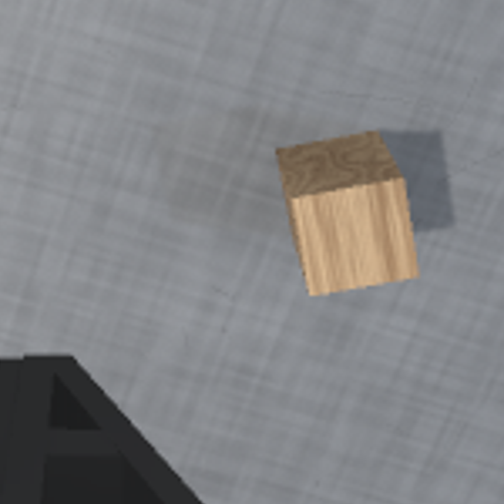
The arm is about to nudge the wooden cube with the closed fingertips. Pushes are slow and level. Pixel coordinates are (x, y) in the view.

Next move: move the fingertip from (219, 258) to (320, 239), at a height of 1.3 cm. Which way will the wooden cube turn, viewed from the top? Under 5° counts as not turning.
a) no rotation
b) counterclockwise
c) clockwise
b
